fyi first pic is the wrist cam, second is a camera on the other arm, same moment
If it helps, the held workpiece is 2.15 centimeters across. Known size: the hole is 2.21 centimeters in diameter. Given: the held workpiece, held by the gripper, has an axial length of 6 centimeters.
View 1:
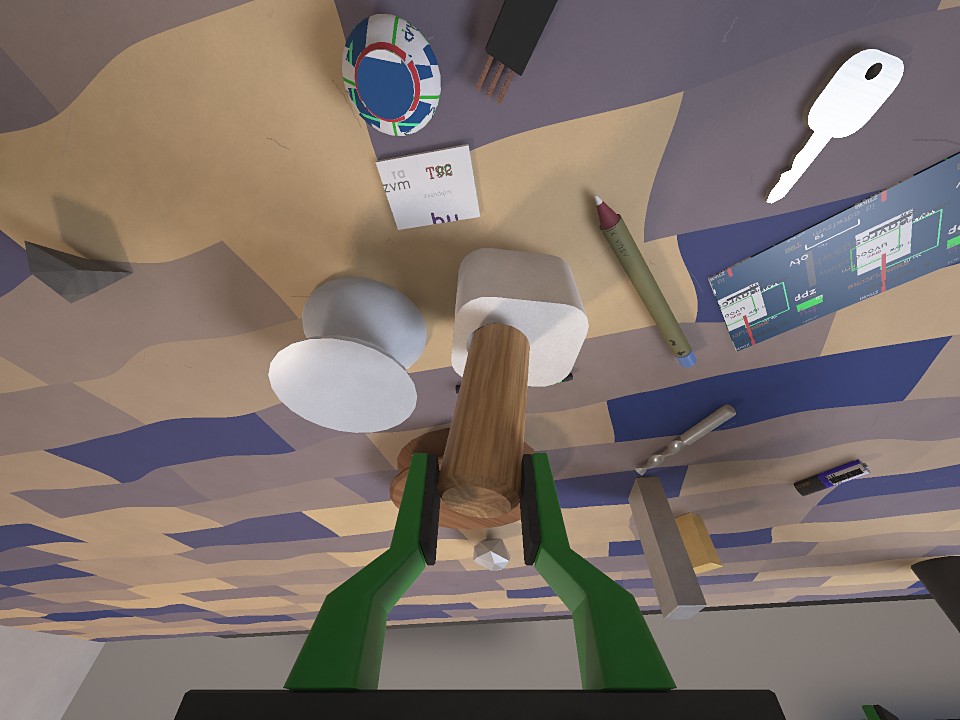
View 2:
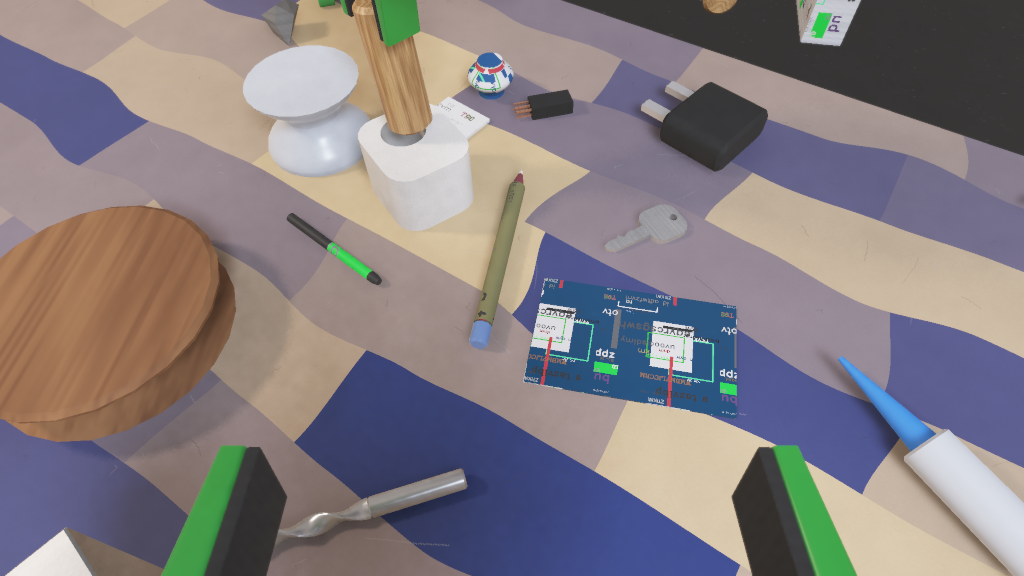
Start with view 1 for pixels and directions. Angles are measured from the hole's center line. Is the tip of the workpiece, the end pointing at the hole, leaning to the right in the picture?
Yes
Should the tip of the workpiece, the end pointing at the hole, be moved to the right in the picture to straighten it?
No
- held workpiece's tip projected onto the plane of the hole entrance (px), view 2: [412, 128]
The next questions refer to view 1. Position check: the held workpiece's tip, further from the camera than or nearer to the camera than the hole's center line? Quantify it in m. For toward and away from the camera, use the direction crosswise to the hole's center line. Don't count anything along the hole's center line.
nearer, 0.0039 m
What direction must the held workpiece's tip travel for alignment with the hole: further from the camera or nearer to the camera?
further
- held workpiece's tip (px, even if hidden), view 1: [500, 343]
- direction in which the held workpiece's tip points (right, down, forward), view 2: [0.12, 0.66, 0.75]
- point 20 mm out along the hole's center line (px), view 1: [497, 385]
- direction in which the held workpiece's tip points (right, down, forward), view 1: [0.14, -0.70, 0.70]
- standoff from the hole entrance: 0.0028 m
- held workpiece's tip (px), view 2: [411, 124]
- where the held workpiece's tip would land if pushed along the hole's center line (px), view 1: [500, 338]
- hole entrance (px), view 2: [403, 130]
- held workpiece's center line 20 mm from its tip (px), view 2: [400, 86]
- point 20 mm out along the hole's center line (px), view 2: [396, 96]
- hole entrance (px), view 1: [495, 346]
